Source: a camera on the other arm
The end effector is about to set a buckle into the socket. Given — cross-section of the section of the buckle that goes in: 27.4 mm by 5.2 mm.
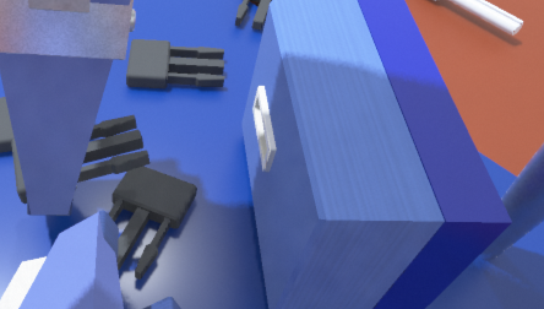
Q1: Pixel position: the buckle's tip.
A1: (141, 138)

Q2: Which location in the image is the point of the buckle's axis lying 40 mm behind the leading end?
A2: (40, 164)

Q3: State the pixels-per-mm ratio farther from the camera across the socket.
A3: 0.6

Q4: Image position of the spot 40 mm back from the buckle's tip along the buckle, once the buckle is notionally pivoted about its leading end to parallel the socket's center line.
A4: (38, 137)

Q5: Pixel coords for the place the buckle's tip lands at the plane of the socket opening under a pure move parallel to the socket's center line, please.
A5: (259, 139)

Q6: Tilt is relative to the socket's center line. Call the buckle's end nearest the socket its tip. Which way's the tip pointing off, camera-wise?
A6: Away from the camera.

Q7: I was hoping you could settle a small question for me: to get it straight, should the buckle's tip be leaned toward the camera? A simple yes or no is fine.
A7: Yes

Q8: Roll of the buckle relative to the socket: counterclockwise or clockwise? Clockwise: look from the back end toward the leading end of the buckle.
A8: counterclockwise

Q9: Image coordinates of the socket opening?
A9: (260, 127)

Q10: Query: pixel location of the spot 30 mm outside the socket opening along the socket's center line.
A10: (181, 127)

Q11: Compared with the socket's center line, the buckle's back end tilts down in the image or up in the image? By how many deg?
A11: down, 15°
